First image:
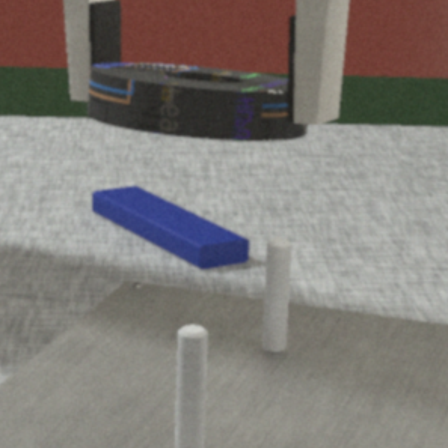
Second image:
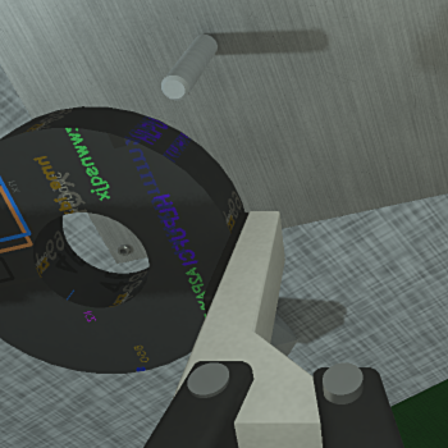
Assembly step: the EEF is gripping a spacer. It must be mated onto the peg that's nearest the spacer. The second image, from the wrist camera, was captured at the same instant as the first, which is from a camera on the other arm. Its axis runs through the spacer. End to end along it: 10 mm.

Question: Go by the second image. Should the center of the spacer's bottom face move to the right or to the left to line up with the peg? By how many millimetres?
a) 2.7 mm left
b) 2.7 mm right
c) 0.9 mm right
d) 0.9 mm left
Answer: a
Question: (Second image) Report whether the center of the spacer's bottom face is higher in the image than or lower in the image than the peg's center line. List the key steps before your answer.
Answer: Leading end at x=115, y=230, peg at x=174, y=89
Gap along the axis ≈ 49.6 mm
Pushed straight on, it lands at x=189, y=110
Its miss has a component of 21.5 px toward the bottom of the picture
Scale that way ≈ 3.73 px/mm
Offset = 21.5 / 3.73 = 5.8 mm
Answer: Lower
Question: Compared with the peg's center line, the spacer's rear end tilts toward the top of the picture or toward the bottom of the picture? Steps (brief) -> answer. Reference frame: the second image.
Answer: Leading end at x=115, y=230
10 mm back along its center line: x=91, y=261
If it were straight, that would be at x=93, y=266
The difference has a component of 5.4 px toward the top of the picture
At about 4.97 px/mm, that's 5.4 / 4.97 = 1.1 mm
Its rear end leans asin(1.1 / 10) = 6° that way, so its leading end points toward the bottom of the picture
Answer: Up
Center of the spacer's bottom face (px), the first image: x=197, y=123
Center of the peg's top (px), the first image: x=193, y=328
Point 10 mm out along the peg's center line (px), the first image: x=194, y=287
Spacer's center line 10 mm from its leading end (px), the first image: x=201, y=77
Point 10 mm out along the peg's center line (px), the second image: x=161, y=106
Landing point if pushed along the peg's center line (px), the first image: x=190, y=338
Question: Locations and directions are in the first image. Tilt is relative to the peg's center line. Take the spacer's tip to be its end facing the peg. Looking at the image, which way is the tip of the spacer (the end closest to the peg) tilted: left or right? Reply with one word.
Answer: left
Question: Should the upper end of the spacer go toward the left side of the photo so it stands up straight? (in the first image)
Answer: Yes
